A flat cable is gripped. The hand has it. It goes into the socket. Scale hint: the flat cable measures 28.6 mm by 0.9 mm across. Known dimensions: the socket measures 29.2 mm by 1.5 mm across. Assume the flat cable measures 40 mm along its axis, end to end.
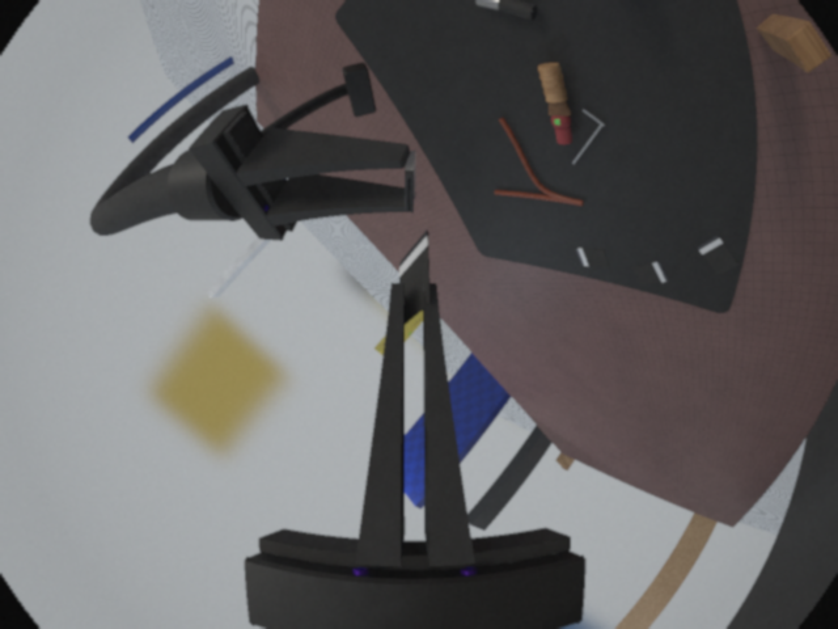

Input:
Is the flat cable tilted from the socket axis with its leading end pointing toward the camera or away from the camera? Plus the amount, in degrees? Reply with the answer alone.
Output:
Away, 8°
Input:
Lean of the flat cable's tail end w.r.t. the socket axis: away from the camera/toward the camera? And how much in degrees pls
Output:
Toward, 8°
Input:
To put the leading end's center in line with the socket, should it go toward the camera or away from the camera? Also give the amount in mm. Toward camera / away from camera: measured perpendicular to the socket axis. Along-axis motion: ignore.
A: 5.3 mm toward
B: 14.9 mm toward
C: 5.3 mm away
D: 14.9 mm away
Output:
C
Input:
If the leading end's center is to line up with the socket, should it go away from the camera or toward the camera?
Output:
Away
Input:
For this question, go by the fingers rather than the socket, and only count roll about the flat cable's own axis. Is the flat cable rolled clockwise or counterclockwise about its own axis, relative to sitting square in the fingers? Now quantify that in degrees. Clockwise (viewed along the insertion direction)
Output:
Clockwise, 29°
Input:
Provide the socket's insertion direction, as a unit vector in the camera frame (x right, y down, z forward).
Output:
[0.05, -0.93, 0.35]
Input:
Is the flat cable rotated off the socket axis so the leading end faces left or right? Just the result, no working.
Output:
Left
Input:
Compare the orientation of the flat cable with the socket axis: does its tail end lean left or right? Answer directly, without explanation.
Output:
Right
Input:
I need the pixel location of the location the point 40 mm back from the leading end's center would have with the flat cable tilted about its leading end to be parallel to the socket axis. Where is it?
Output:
x=408, y=321
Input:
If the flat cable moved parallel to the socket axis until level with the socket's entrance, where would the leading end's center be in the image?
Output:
x=417, y=190
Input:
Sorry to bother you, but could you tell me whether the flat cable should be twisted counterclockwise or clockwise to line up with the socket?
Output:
Counterclockwise
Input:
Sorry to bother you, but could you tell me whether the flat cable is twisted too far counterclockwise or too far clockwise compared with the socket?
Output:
Clockwise
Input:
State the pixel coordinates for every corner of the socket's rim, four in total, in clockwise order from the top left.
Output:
x=407, y=178, x=410, y=178, x=410, y=211, x=408, y=211
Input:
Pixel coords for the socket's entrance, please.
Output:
x=409, y=195
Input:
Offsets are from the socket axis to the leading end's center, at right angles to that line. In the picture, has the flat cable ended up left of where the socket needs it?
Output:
No
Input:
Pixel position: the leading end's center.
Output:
x=413, y=246
